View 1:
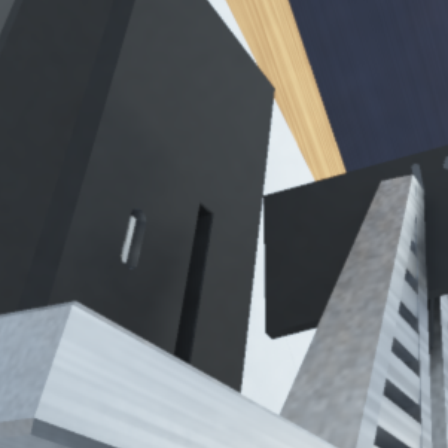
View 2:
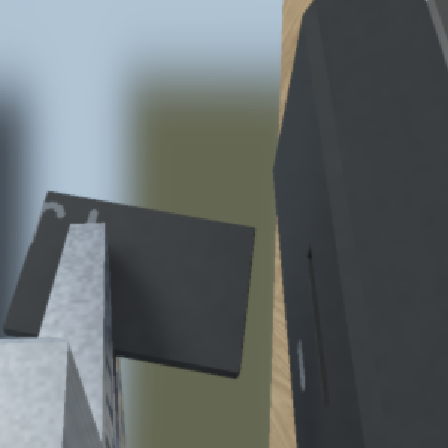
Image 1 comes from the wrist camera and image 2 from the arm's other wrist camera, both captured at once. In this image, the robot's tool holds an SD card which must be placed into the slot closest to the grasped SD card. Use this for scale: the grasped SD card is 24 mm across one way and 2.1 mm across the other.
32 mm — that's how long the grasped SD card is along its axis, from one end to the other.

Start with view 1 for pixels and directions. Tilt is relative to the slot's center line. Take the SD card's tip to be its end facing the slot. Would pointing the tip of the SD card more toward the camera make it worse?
Yes
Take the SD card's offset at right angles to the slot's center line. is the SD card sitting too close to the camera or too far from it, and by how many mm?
too far from the camera, 3.2 mm
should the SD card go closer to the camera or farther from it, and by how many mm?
closer to the camera, 3.2 mm
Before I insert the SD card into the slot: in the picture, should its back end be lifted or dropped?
Dropped
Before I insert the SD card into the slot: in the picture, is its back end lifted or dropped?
Lifted
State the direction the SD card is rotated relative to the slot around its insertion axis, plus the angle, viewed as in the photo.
clockwise, 2°
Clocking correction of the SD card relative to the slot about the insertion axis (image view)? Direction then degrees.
CCW 2 deg
